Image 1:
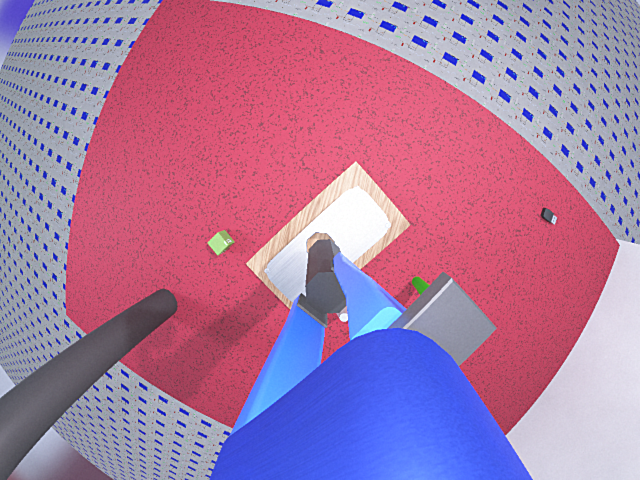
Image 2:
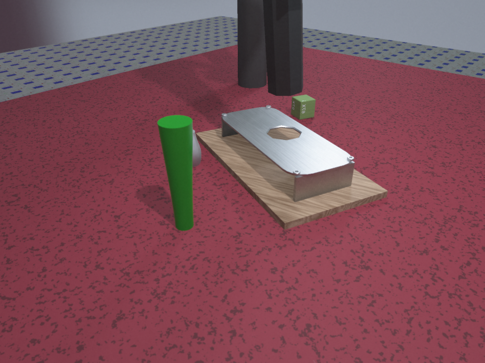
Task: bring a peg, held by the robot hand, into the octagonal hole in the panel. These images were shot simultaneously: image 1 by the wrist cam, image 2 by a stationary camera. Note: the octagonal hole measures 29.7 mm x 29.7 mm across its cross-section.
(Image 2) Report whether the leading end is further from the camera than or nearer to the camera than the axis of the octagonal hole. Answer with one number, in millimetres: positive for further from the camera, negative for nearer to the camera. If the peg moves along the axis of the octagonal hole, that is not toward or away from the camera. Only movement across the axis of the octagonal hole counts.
-5.8

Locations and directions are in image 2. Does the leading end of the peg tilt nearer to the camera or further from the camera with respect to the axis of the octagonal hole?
Further
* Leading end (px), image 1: [324, 254]
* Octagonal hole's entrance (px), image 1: [320, 246]
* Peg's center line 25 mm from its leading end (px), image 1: [325, 262]
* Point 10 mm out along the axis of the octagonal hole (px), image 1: [320, 248]
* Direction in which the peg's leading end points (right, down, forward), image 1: [-0.05, -0.24, 0.97]
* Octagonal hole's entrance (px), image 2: [283, 132]
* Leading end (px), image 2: [285, 89]
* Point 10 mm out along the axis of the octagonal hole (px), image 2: [284, 122]
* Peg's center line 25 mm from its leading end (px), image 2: [284, 61]
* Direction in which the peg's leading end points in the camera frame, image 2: [0.09, 0.84, 0.54]
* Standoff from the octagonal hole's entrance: 43.2 mm
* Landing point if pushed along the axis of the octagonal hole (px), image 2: [283, 135]
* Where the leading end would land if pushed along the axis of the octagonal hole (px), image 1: [325, 246]

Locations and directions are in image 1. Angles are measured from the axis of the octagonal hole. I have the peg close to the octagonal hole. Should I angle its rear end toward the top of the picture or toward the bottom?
Top
